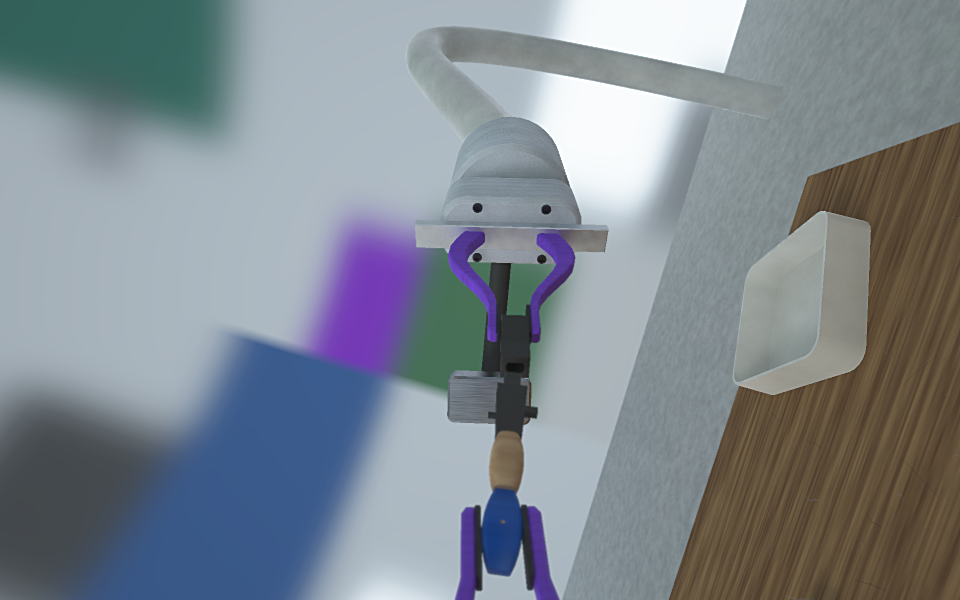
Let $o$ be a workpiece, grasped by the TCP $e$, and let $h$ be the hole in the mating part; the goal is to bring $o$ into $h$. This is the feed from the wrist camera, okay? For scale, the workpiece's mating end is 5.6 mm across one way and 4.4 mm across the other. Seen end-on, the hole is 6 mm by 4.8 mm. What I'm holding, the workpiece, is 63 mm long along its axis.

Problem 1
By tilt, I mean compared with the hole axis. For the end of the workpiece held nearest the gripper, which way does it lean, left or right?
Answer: left
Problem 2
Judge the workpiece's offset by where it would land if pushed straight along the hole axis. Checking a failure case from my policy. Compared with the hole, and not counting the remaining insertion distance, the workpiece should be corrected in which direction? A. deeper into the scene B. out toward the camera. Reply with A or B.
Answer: A
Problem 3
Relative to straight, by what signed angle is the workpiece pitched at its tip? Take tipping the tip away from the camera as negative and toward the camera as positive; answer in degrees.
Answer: +2°
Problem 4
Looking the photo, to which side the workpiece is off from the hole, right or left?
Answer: Left
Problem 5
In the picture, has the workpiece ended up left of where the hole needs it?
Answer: Yes
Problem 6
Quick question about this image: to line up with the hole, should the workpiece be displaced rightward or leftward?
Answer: It should be displaced rightward.
